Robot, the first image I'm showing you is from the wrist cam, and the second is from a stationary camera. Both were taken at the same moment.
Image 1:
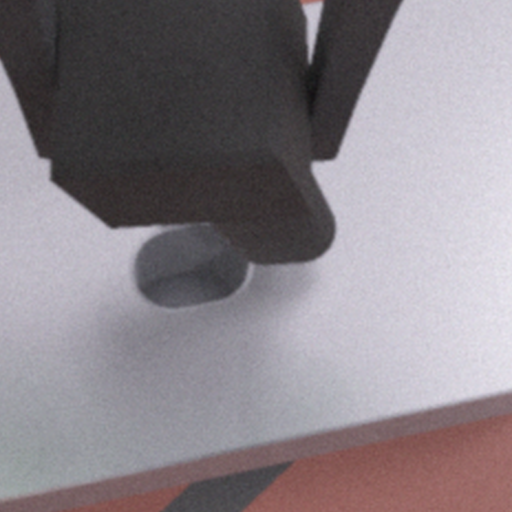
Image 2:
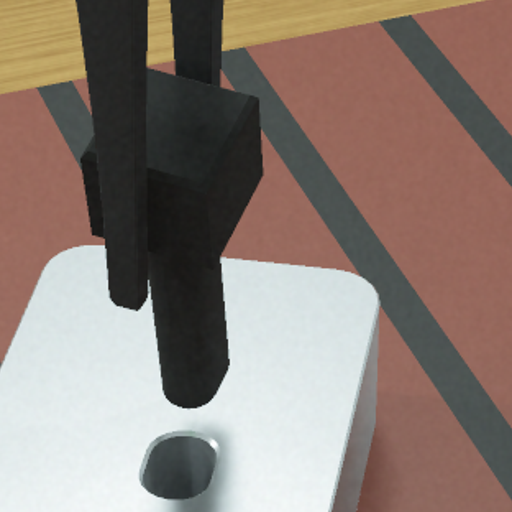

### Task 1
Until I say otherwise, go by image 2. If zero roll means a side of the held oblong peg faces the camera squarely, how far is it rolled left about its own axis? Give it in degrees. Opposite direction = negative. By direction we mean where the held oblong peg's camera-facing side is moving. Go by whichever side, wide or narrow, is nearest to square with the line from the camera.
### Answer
28
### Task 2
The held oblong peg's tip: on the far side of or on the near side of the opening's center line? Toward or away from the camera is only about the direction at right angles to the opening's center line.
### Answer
far side
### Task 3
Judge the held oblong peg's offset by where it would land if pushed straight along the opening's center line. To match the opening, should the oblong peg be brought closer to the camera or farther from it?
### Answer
Closer
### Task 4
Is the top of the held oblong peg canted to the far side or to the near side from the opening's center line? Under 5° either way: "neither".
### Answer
near side
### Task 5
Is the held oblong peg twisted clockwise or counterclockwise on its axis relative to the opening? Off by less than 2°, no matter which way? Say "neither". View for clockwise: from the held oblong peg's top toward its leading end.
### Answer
clockwise
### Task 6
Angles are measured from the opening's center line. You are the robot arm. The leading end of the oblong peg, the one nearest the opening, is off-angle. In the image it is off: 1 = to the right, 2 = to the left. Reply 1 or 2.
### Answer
1
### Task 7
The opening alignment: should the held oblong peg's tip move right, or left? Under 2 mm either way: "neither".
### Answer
left
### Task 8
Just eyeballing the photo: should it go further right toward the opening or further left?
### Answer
It should go further left.
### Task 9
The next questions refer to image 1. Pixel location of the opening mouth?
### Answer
(191, 264)
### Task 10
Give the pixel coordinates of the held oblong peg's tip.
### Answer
(283, 230)
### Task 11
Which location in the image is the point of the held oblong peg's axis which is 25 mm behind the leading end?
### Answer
(247, 179)
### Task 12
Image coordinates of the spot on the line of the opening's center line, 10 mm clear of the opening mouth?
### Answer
(192, 244)
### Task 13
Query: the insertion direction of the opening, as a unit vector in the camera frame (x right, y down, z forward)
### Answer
[-0.04, 0.30, 0.95]
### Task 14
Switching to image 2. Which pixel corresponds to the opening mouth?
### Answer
(179, 464)
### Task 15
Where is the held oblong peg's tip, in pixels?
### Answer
(196, 374)
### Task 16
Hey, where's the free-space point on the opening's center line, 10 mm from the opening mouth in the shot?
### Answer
(178, 419)
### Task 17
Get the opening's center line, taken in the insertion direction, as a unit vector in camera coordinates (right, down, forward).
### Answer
[0.02, 0.80, 0.60]
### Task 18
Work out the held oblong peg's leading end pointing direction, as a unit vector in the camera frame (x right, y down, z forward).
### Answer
[0.06, 0.62, 0.78]
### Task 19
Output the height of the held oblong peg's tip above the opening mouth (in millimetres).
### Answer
9.8
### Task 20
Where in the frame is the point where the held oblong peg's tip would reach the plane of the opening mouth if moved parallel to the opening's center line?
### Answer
(197, 418)
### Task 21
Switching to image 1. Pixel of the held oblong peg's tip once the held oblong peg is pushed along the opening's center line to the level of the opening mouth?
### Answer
(277, 250)
